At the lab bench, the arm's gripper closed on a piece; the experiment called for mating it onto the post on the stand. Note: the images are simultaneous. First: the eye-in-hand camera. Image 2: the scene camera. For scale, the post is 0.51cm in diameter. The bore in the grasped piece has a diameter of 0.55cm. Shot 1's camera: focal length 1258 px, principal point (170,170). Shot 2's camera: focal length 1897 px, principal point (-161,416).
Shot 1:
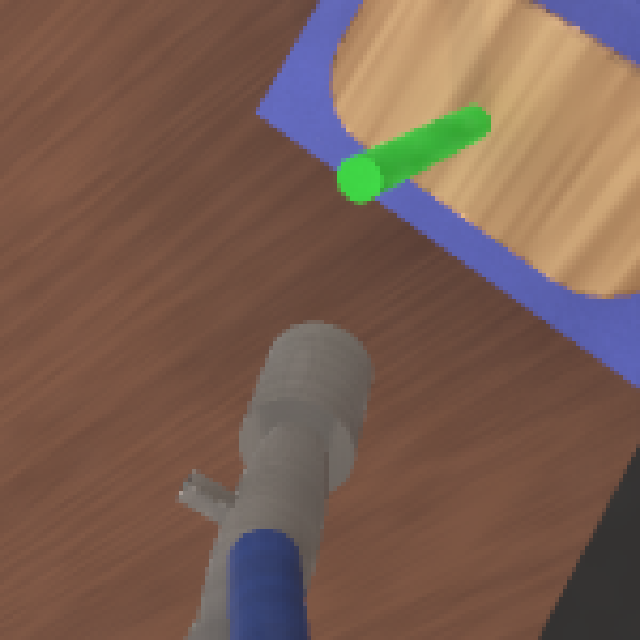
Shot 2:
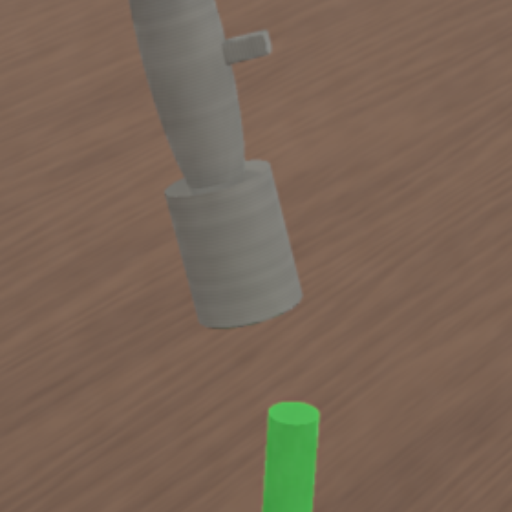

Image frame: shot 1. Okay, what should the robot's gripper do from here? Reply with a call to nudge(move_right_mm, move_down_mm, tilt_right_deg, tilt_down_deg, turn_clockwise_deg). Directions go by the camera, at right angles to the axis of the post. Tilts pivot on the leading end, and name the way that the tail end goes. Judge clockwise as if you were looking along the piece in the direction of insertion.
nudge(3.3, -21.6, -13, -12, 0)
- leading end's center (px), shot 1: (320,367)
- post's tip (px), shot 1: (359,179)
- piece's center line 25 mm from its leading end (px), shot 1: (279,505)
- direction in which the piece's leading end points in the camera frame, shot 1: [0.26, -0.39, 0.89]
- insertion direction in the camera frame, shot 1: [0.48, -0.16, 0.86]
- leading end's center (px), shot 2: (250,310)
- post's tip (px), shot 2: (293,413)
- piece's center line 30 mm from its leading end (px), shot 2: (184,55)
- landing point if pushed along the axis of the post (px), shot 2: (249,325)
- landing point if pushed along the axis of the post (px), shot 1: (326,362)
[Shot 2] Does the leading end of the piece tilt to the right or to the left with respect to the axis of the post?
right
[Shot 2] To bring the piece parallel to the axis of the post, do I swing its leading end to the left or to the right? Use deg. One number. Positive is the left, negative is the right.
17
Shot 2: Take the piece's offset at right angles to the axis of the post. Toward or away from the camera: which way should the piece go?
Toward the camera
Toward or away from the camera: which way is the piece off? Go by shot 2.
Away from the camera
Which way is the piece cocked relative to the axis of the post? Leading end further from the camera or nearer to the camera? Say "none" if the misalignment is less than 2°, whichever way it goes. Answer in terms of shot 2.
nearer
